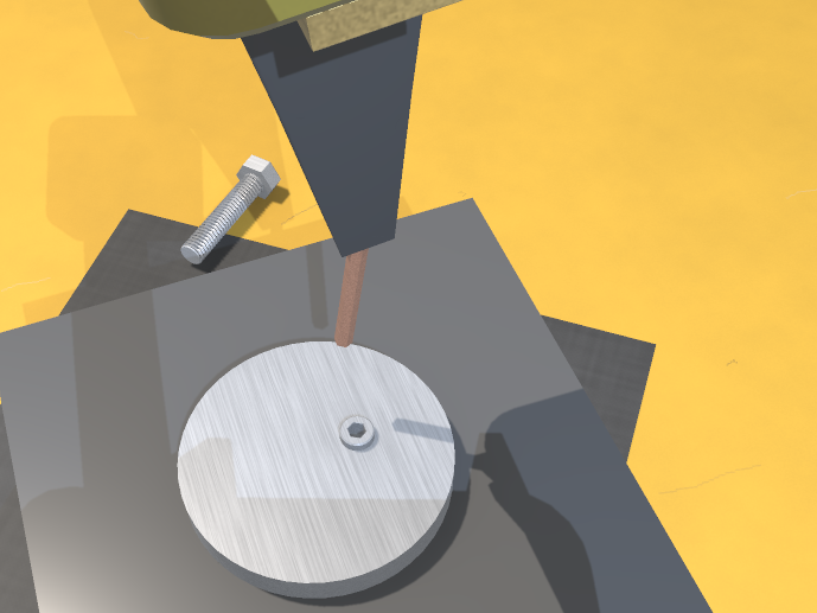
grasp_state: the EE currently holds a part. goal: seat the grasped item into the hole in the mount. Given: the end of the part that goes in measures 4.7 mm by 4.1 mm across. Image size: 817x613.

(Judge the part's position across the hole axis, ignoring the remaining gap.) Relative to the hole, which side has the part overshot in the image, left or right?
Left

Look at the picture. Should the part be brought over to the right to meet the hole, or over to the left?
right

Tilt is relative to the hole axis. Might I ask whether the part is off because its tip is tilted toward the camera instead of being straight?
Yes

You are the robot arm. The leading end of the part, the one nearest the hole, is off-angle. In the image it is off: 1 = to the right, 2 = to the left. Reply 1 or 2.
2

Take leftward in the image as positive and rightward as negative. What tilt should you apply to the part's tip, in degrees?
-8°

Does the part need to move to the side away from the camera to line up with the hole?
No

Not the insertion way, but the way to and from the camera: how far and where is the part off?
9.6 mm too far from the camera
